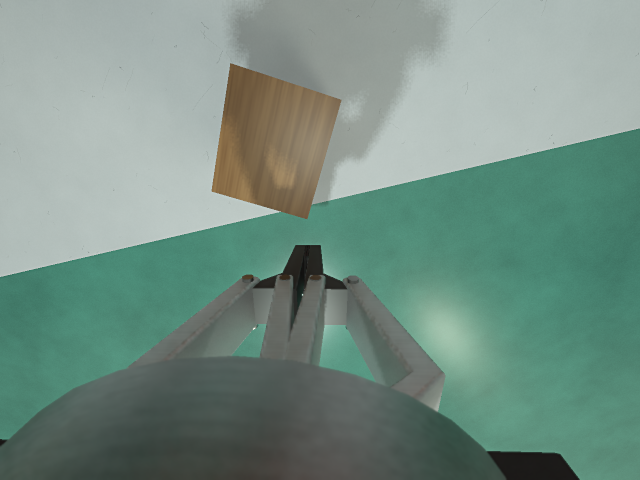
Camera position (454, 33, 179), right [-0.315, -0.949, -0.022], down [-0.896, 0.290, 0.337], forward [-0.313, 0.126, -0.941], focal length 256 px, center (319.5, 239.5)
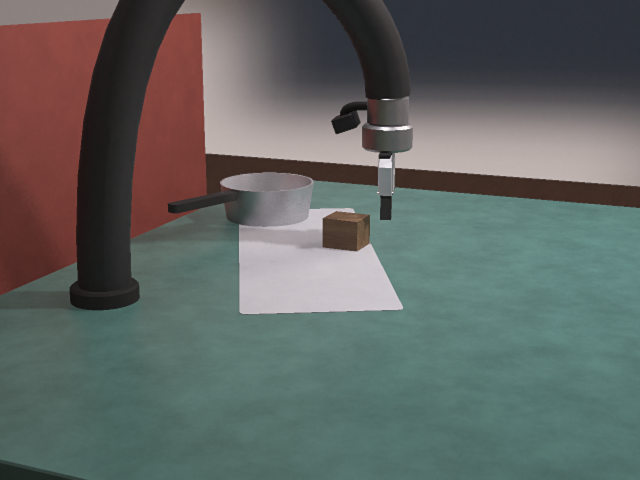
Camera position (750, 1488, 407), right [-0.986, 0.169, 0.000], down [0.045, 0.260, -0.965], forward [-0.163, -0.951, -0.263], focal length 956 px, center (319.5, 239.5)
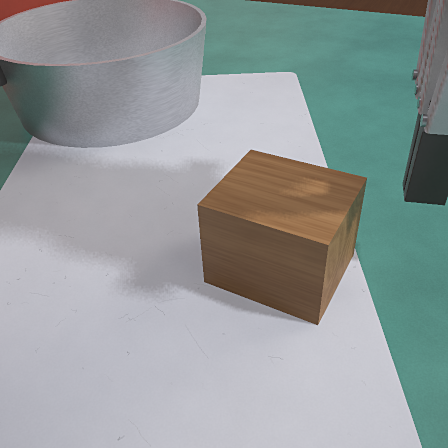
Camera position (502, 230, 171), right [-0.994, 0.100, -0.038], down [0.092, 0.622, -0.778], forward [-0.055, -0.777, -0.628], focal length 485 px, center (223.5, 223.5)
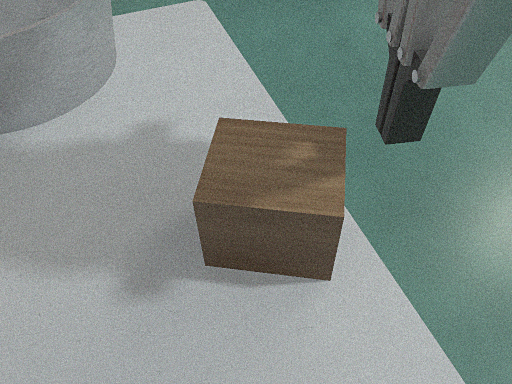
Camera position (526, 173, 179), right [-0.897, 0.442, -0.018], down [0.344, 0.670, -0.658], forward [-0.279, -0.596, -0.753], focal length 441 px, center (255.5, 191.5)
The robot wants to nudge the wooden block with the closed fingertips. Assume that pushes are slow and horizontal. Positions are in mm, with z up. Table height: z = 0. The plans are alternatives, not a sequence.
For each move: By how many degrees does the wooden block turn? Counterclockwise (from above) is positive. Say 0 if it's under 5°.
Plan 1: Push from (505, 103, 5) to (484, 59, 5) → -38
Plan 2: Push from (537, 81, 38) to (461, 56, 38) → -13
